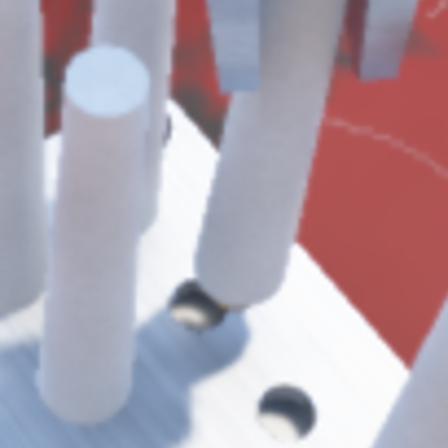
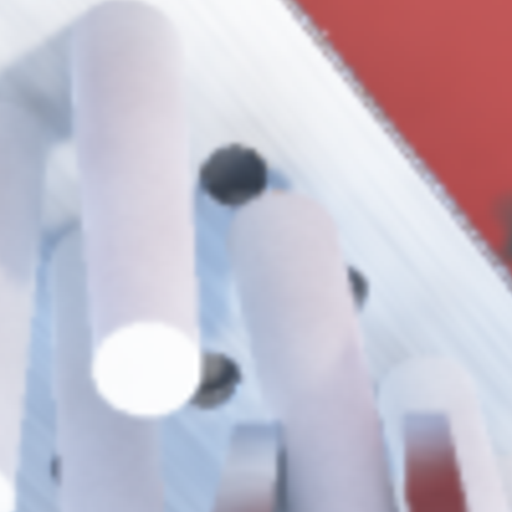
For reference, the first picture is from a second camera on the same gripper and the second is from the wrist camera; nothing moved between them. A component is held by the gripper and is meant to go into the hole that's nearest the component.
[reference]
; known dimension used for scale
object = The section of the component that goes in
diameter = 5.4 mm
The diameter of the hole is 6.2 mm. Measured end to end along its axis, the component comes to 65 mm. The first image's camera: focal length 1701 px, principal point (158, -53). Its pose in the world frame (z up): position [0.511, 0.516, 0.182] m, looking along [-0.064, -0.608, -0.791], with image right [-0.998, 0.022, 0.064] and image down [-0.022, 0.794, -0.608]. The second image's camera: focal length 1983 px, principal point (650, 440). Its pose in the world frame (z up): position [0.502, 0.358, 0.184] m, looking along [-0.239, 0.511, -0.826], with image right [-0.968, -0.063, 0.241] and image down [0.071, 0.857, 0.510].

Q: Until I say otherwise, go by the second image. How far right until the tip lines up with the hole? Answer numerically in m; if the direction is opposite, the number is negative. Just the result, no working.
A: -0.0031
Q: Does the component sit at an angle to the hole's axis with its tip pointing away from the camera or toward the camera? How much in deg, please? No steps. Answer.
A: 1° away
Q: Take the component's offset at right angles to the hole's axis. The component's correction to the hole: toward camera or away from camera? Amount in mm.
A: Toward camera, 1.7 mm.
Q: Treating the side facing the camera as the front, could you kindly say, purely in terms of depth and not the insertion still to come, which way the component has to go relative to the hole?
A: Toward the front
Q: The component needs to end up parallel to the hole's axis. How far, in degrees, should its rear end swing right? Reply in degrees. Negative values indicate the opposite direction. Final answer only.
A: 0
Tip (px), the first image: (234, 289)
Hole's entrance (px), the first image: (198, 304)
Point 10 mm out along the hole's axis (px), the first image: (206, 262)
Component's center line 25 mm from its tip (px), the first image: (261, 170)
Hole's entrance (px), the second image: (235, 177)
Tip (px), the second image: (277, 216)
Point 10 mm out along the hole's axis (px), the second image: (243, 222)
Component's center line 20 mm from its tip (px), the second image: (299, 313)
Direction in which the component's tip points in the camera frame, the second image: [-0.25, -0.50, 0.83]
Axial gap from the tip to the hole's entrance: 0.0063 m
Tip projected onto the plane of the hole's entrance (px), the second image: (271, 188)
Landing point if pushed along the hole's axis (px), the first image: (228, 314)
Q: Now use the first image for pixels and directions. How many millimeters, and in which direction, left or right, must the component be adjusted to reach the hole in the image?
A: 3.5 mm, left
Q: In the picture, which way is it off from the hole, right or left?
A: right
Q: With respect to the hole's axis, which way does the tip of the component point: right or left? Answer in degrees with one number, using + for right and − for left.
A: 0
